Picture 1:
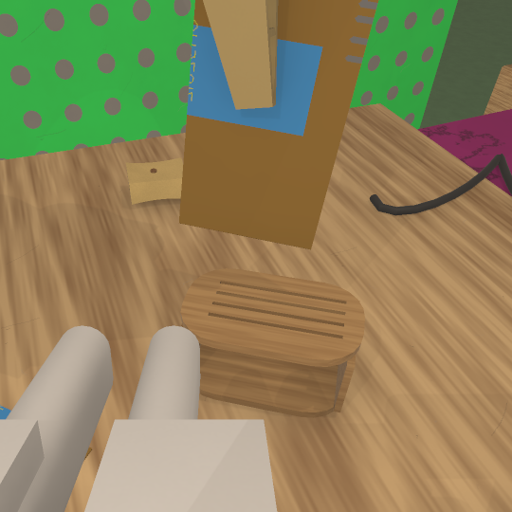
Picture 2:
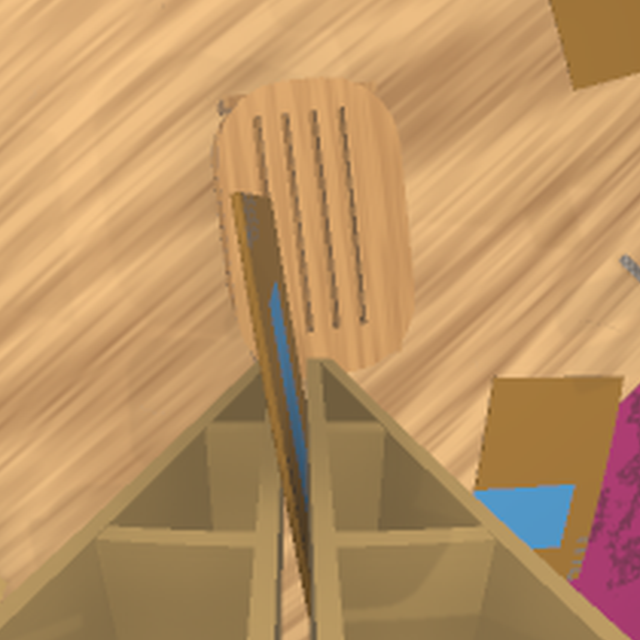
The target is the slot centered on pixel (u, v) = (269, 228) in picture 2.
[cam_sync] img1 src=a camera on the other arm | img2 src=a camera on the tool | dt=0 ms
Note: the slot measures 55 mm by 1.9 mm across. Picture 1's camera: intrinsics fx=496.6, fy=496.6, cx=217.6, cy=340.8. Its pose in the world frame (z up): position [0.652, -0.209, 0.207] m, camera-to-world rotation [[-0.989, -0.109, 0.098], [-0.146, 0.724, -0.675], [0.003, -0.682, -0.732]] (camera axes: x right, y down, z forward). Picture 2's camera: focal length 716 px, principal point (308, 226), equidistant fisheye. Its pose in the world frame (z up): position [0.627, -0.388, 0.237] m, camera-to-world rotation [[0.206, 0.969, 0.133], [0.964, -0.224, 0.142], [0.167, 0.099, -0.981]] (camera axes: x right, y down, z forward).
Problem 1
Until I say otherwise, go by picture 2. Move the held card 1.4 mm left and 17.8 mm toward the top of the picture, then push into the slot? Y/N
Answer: No. Swing the held card's back end 9° right and 4° toward the bottom of the picture, pivoting on its tip. Twist it 2° clockwise, as seen from its back end. Then make that move, and guide it straight in.
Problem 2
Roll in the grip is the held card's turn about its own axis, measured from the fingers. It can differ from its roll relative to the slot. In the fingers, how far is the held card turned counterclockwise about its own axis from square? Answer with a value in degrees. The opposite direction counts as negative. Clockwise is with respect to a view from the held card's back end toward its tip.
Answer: 10
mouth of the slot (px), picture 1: (282, 292)
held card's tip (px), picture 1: (244, 236)
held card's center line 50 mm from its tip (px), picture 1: (266, 103)
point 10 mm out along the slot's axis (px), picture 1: (284, 274)
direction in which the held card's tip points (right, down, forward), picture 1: [-0.12, 0.76, 0.64]
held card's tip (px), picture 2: (290, 323)
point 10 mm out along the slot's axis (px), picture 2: (274, 233)
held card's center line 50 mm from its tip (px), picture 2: (287, 381)
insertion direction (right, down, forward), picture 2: [-0.17, -0.10, 0.98]
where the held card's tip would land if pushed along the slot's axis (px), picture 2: (275, 299)
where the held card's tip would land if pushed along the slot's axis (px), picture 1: (242, 284)
